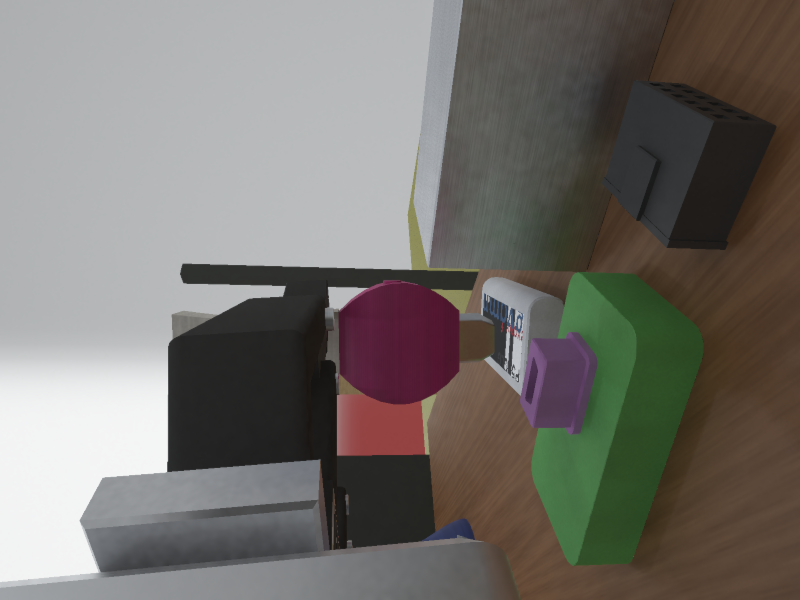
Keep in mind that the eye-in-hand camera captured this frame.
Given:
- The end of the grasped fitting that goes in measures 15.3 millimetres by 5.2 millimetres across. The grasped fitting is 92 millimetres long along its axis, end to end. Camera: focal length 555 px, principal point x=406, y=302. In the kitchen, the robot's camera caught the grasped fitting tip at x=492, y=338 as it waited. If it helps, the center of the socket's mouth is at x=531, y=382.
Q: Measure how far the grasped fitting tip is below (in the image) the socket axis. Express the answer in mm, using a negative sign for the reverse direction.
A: -13.3
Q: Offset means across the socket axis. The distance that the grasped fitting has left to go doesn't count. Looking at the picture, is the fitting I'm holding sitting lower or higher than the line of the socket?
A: higher
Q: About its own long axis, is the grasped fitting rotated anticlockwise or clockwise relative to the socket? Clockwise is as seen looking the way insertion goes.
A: anticlockwise
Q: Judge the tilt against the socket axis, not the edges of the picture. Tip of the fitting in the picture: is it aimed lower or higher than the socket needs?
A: higher
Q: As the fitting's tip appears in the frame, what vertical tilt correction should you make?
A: Tip tilted down
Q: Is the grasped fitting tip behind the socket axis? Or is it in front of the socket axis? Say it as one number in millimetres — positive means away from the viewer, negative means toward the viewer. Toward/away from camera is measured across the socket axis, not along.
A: -1.5
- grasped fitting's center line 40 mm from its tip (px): x=360, y=341
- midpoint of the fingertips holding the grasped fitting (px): x=312, y=334
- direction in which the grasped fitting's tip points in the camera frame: [0.99, -0.01, 0.11]
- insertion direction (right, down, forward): [0.99, 0.02, 0.12]
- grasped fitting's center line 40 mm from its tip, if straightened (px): x=360, y=336
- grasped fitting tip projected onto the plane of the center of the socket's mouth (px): x=532, y=339
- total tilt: 2.1°
